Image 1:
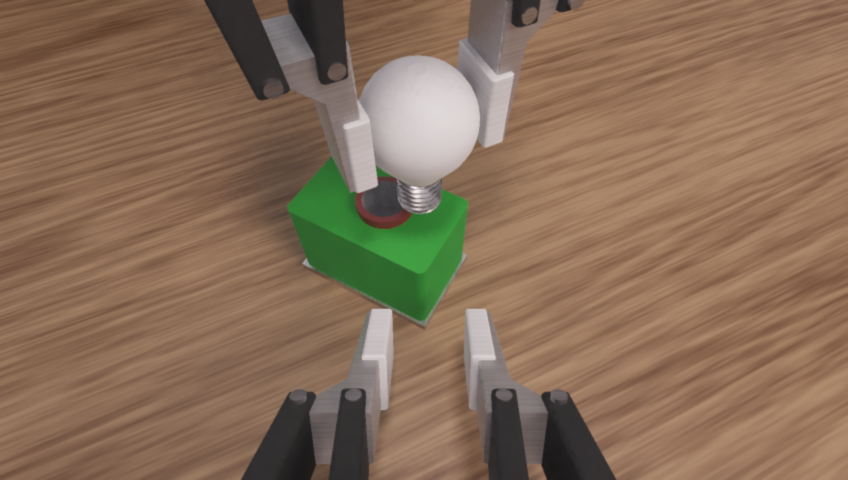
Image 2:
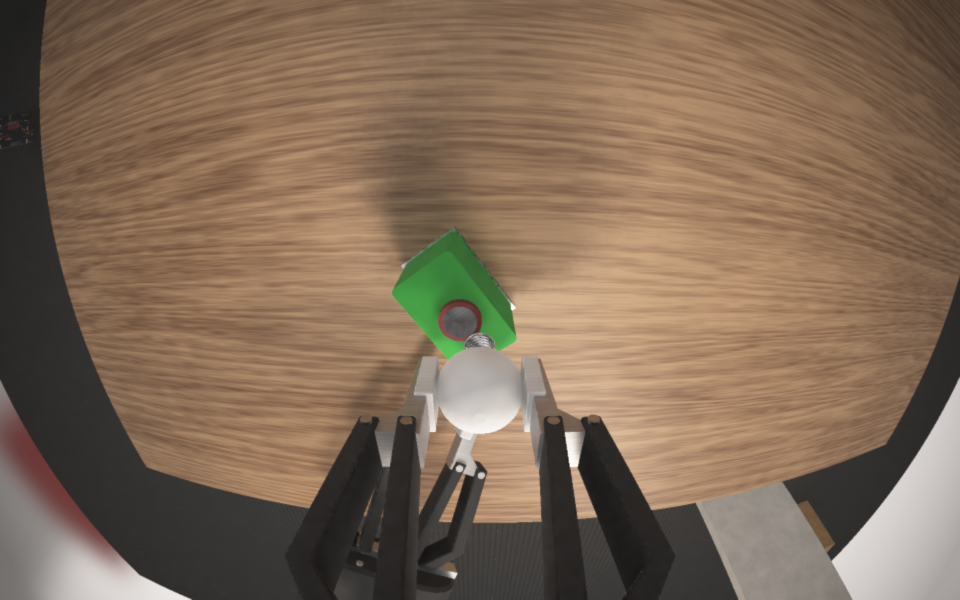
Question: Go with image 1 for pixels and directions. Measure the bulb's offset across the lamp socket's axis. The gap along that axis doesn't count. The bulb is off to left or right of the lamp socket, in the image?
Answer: Right
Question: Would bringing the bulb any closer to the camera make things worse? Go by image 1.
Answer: Yes
